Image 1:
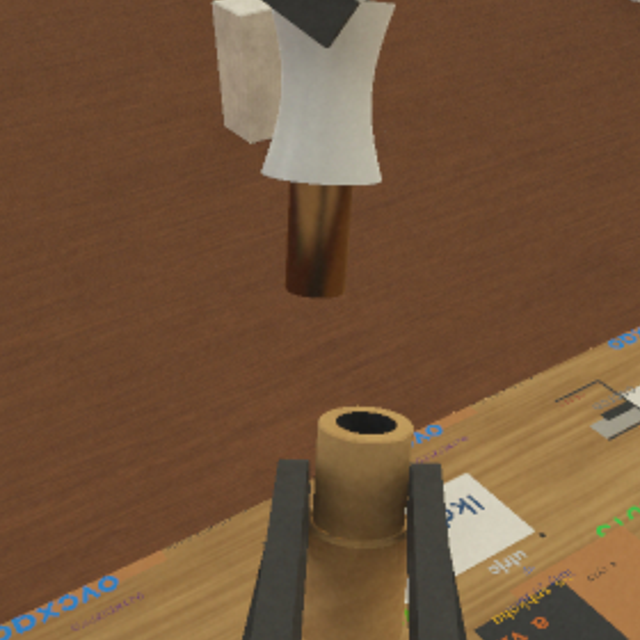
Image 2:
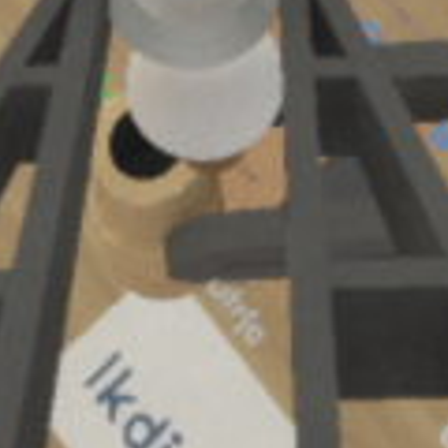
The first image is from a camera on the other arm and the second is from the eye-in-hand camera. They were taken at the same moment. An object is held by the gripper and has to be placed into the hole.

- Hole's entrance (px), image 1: [366, 422]
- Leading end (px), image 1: [315, 290]
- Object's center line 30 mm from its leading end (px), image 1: [326, 88]
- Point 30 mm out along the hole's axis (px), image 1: [380, 252]
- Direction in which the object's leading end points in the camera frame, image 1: [-0.07, 0.93, 0.37]
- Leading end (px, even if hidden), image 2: [212, 136]
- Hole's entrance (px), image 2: [146, 141]
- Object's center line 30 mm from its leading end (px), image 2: [200, 33]
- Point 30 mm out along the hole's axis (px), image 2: [127, 53]
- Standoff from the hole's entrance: 25.1 mm
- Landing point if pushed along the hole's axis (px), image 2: [219, 204]
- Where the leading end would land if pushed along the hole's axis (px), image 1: [306, 439]
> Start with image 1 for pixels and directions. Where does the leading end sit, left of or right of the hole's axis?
Left
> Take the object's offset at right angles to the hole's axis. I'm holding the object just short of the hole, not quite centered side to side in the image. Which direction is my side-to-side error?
Leftward.
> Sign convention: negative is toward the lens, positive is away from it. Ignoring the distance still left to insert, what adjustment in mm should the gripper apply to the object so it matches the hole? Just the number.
9.1
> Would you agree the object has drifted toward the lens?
Yes
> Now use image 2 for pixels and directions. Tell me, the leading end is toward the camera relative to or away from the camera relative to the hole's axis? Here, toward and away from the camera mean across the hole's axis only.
Toward
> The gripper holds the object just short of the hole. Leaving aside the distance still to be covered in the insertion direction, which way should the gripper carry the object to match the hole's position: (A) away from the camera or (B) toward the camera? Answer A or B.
A
